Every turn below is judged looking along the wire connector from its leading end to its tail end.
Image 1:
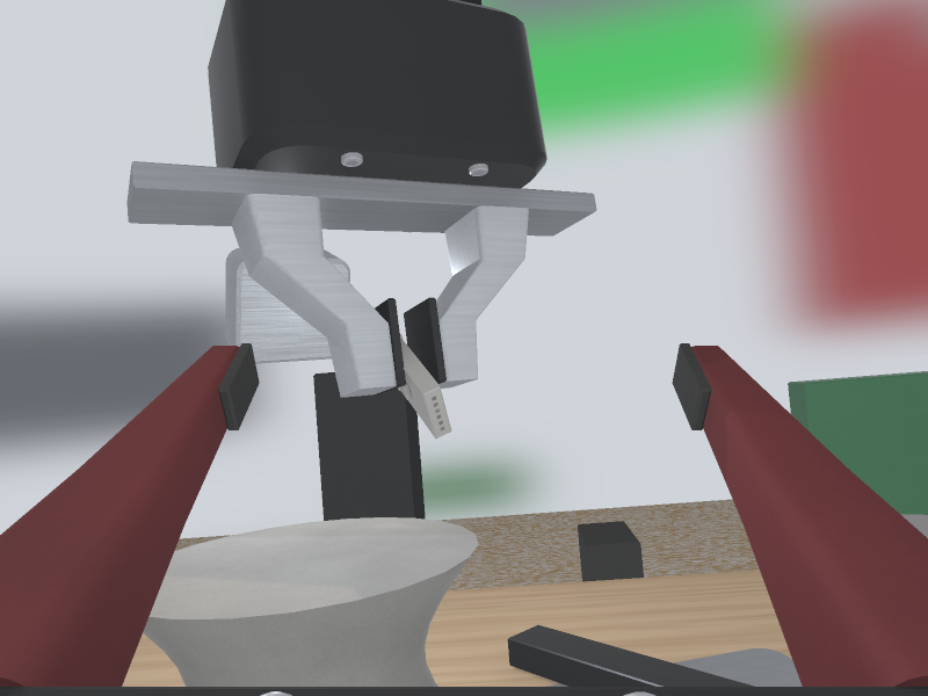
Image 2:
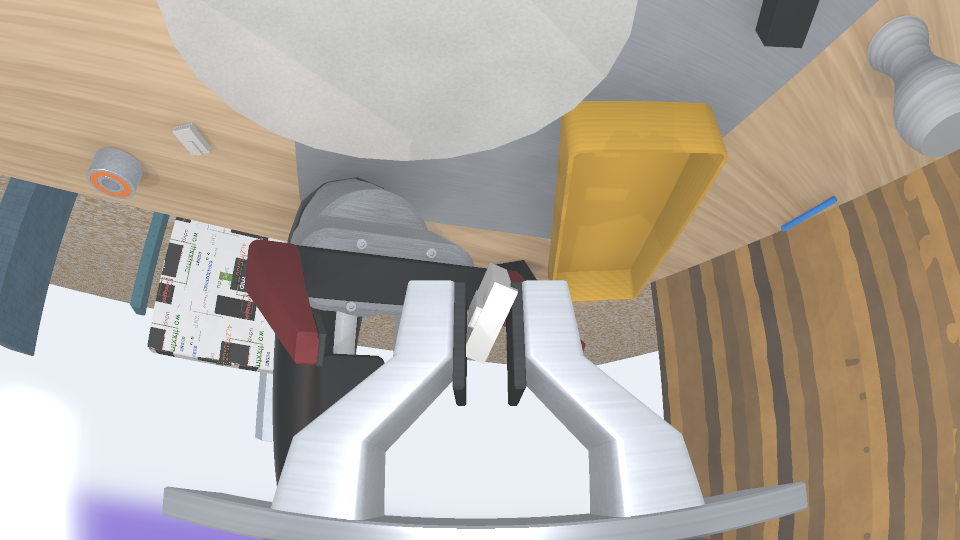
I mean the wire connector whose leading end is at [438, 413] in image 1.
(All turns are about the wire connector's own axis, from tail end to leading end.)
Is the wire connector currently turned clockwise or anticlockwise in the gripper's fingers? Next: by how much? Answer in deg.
23° anticlockwise
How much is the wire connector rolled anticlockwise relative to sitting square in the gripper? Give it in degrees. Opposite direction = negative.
23
